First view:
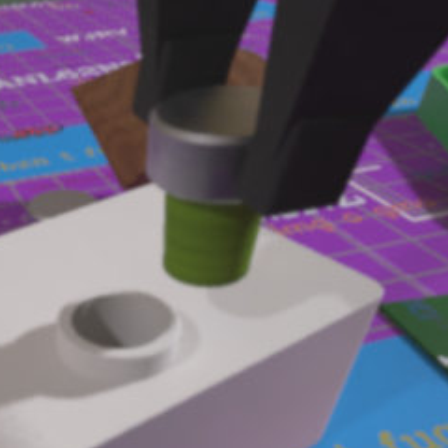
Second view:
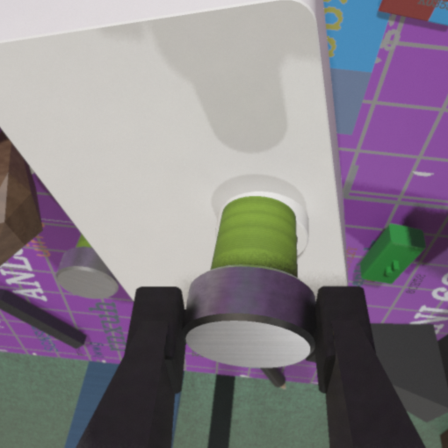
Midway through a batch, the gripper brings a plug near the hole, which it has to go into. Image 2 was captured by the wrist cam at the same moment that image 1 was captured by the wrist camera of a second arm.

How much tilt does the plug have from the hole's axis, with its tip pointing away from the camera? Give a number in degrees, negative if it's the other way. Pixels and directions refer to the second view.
-2.6
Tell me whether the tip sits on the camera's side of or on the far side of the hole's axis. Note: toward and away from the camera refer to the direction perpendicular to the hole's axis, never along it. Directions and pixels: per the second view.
Camera's side
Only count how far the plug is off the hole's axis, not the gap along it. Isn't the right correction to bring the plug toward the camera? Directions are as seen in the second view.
No
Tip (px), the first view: (205, 264)
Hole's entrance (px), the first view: (118, 320)
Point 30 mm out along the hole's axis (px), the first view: (130, 178)
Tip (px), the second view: (258, 218)
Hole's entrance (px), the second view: (261, 239)
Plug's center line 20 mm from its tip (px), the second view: (252, 296)
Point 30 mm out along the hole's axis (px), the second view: (254, 344)
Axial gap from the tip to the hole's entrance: 8 mm
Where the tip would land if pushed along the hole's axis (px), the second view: (260, 192)
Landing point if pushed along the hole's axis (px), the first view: (199, 296)
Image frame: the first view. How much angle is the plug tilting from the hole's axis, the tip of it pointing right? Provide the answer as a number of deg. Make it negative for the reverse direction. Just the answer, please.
2.4
